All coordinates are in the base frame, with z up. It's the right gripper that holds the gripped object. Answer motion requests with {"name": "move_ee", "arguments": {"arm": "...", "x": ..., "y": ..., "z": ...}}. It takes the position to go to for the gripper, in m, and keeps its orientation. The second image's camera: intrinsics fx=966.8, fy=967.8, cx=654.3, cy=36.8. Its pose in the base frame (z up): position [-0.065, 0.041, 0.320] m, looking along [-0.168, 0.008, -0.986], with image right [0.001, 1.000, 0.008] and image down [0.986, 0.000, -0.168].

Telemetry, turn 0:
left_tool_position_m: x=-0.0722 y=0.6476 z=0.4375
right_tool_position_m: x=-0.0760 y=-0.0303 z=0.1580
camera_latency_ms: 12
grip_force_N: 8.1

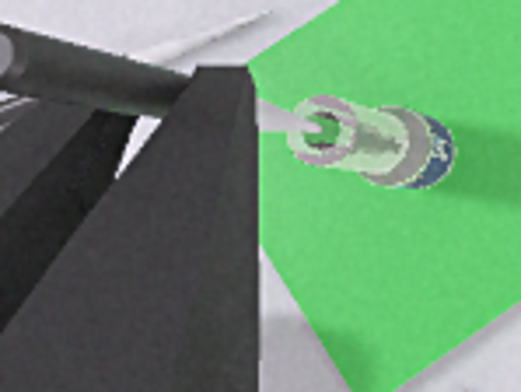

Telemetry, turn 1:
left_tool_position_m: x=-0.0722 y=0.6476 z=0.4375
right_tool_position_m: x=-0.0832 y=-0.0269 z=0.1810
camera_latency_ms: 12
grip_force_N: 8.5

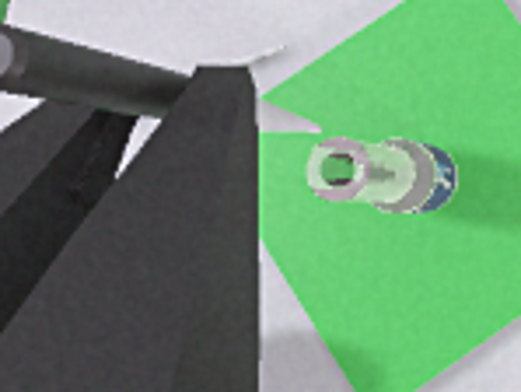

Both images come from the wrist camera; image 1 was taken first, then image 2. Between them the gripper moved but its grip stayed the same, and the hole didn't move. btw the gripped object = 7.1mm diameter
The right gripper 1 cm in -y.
{"name": "move_ee", "arguments": {"arm": "right", "x": -0.0832, "y": -0.0369, "z": 0.1810}}
